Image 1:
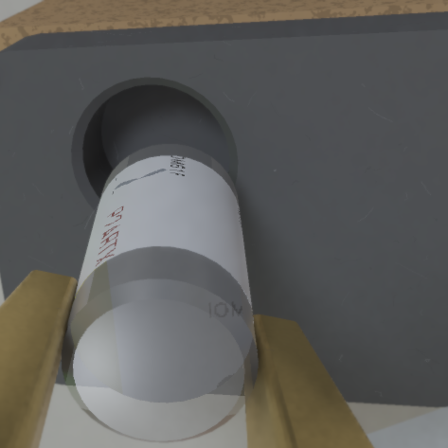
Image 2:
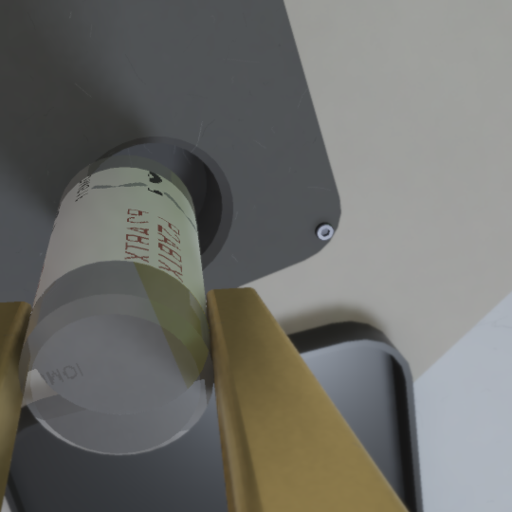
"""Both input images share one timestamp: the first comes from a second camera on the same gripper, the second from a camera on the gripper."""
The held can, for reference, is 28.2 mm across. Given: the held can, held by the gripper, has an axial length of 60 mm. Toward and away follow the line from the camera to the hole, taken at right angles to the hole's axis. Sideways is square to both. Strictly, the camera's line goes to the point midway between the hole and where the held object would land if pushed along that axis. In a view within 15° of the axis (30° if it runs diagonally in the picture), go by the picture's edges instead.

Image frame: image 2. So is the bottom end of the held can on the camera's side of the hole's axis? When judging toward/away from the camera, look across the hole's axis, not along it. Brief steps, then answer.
Image 2: leading end at [126, 216], hole at [151, 216]
Image 1: leading end at [169, 205], hole at [152, 162]
Let g be the gap along the axis, d the offset away from image 2's camera, and s the offset to the right in image 2
s ≈ -5.0 mm
In image 2 it looks -2.2 mm out along the axis: 0.4 g + 0.92 d + 0.03 s = -2.2
In image 1 it looks 5.7 mm out along the axis: 0.39 g - 0.77 d + 0.51 s = 5.7
Solving: g = 9.0 mm, d = -6.1 mm
Answer: Yes

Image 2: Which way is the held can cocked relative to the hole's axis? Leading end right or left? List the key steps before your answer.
Leading end at [126, 216]
50 mm back along its center line: [117, 349]
If it were straight, that would be at [169, 337]
The difference has a component of 52.7 px left
At about 6.56 px/mm, that's 52.7 / 6.56 = 8.0 mm
Its tail end leans asin(8.0 / 50) = 9° that way, so its leading end points right
Answer: Right
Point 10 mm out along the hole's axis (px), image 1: [142, 178]
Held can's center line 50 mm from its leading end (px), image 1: [160, 336]
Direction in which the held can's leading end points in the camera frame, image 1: [0.07, -0.47, 0.88]
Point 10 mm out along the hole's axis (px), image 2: [159, 234]
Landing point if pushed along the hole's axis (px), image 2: [120, 201]
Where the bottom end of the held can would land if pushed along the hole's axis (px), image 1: [177, 190]
